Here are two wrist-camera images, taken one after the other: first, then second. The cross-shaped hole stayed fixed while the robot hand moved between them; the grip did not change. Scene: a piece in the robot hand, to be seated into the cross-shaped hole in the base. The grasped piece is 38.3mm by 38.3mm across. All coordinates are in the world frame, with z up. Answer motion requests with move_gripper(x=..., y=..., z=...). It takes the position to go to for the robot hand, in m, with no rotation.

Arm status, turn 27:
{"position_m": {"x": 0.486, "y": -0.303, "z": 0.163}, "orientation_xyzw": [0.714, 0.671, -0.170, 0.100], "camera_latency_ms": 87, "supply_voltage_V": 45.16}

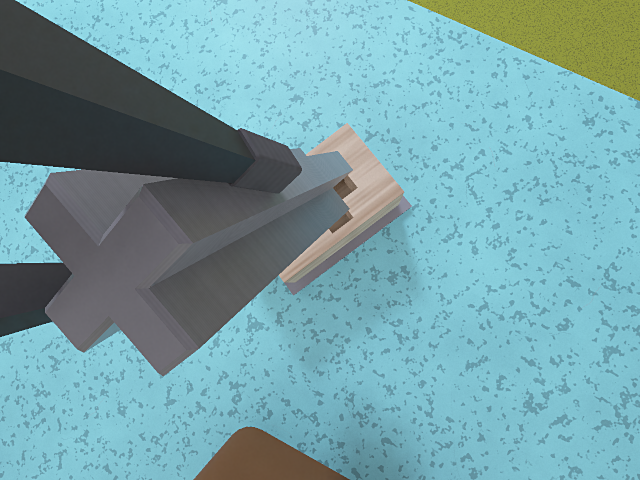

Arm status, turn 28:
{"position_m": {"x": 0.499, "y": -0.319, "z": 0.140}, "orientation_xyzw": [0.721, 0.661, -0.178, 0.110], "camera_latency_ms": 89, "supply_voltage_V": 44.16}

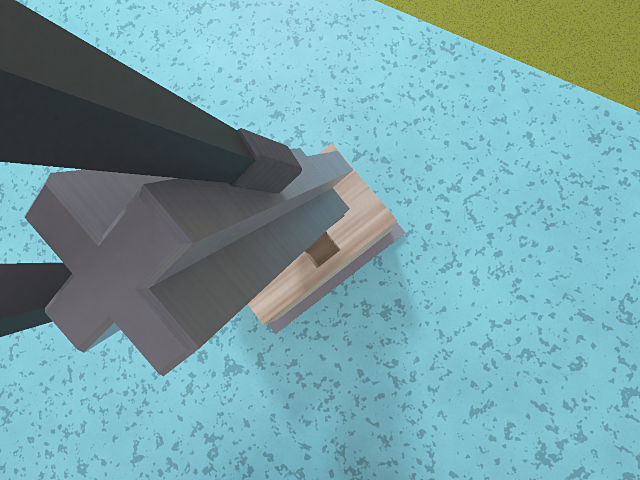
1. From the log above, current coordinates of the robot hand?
{"x": 0.499, "y": -0.319, "z": 0.140}
